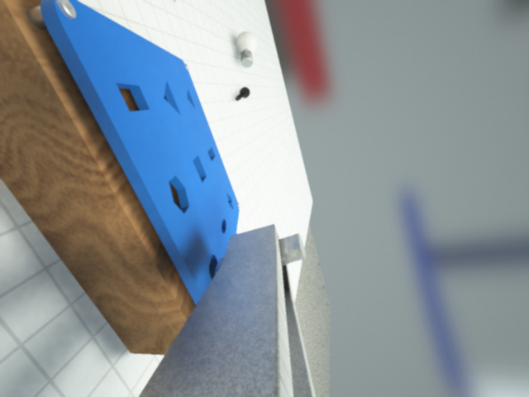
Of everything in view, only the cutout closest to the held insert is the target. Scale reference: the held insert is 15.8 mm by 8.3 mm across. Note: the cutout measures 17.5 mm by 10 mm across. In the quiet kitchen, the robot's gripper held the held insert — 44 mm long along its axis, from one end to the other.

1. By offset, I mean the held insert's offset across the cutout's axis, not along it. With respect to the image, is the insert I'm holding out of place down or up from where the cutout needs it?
down
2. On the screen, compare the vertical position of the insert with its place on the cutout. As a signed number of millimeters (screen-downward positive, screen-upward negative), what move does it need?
-2.0 mm
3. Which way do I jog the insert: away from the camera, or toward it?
away
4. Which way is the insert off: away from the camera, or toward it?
toward
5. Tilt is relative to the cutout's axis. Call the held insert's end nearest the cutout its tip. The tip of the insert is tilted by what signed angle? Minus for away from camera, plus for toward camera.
-9°
